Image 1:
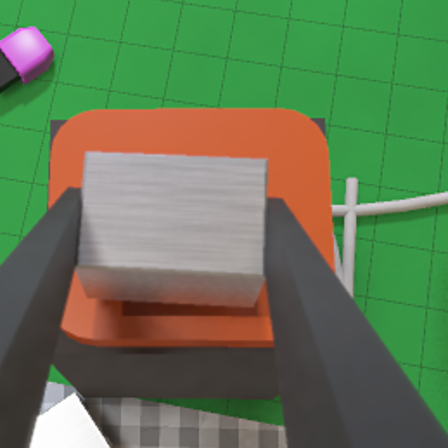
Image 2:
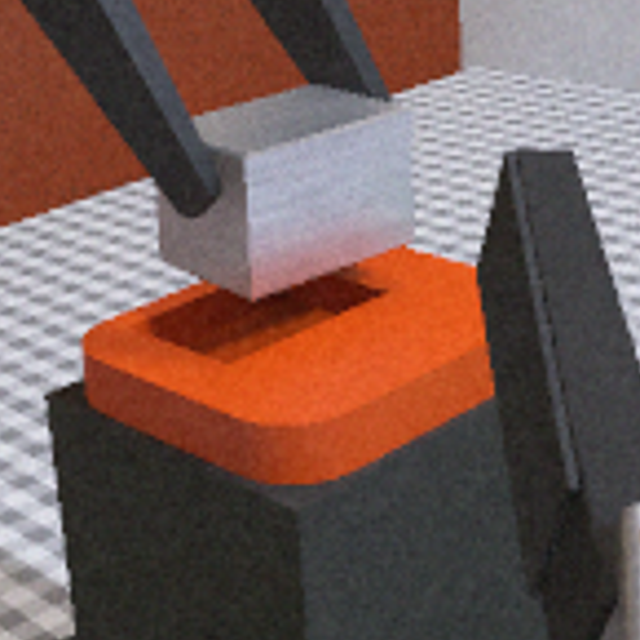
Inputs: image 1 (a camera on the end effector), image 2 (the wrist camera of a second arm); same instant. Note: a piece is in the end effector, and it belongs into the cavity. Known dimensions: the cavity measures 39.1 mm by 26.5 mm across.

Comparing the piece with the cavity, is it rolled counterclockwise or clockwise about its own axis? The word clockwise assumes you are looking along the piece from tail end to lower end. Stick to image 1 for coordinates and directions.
clockwise

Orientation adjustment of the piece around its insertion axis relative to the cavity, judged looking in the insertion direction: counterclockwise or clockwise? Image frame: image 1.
counterclockwise

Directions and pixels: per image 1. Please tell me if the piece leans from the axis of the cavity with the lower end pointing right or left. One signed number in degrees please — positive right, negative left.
+1

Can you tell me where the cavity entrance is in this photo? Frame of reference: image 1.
[202, 262]

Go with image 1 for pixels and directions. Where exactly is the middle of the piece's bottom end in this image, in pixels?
[172, 250]

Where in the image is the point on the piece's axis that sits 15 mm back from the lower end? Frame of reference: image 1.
[172, 229]

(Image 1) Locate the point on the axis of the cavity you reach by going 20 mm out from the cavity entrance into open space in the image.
[207, 238]

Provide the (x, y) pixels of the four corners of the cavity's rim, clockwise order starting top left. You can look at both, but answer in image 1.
[123, 211], [281, 210], [285, 316], [121, 315]

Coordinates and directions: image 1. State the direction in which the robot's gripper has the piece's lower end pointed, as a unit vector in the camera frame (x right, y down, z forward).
[0.06, 0.28, 0.96]

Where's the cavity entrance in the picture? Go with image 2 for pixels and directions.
[258, 309]

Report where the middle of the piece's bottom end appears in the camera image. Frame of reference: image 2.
[288, 254]

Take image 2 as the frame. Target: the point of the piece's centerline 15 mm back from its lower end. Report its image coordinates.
[284, 174]

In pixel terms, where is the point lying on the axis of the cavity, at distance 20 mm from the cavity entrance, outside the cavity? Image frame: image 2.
[249, 202]

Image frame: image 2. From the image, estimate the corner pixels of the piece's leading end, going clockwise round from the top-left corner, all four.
[166, 264], [318, 213], [409, 244], [253, 301]

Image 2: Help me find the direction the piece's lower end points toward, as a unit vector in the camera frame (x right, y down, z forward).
[0.07, 0.95, 0.30]

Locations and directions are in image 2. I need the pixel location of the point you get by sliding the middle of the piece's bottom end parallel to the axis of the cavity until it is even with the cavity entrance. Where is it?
[291, 297]

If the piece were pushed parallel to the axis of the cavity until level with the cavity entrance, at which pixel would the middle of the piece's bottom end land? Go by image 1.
[171, 260]
